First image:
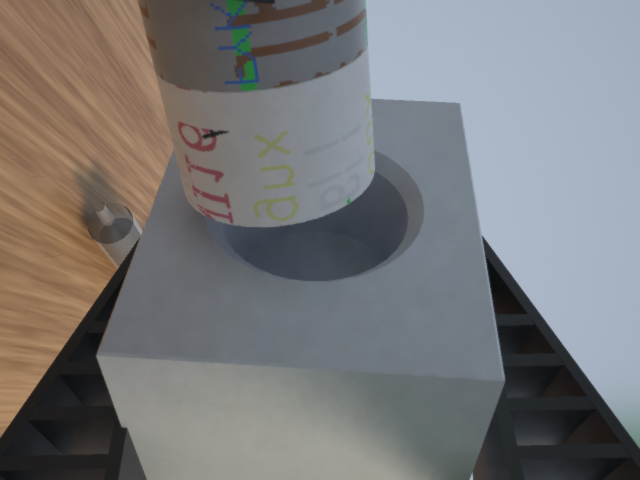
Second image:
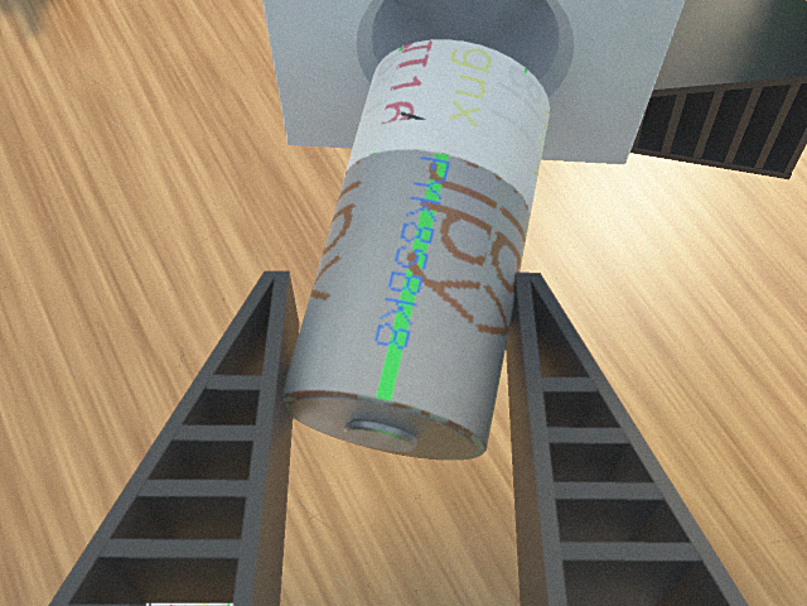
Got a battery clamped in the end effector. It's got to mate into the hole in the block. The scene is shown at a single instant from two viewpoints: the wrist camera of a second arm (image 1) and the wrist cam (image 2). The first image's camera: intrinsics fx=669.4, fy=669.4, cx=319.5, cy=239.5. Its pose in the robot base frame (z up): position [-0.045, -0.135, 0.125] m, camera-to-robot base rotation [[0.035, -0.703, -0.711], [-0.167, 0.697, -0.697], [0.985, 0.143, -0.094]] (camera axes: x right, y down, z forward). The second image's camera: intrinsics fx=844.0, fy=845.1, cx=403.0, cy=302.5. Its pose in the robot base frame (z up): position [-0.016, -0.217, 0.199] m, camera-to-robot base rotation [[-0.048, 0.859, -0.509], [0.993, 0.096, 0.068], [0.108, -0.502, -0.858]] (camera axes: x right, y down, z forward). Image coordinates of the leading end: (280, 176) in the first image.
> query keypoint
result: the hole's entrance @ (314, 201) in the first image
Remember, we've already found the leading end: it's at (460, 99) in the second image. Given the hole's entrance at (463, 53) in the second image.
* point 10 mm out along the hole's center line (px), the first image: (315, 143)
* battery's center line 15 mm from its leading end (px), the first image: (264, 70)
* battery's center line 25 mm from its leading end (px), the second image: (424, 251)
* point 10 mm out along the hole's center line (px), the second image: (461, 106)
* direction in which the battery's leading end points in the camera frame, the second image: [0.22, -0.90, 0.37]
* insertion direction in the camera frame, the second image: [0.07, -0.87, 0.49]
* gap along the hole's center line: 4.2 mm
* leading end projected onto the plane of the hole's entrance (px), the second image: (461, 78)
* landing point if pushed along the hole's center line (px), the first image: (280, 199)

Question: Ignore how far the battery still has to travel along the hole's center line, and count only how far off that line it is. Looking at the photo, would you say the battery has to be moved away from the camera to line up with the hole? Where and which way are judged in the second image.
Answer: No

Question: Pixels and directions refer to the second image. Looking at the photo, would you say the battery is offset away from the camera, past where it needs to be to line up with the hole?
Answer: Yes

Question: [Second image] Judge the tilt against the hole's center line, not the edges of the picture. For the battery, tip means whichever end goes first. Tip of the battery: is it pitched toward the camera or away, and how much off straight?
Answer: Toward, 7°

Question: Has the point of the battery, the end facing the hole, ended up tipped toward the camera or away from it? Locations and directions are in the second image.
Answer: Toward the camera

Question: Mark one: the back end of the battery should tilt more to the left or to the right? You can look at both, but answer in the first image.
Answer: right

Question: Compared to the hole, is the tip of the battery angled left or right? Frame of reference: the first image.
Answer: Right.
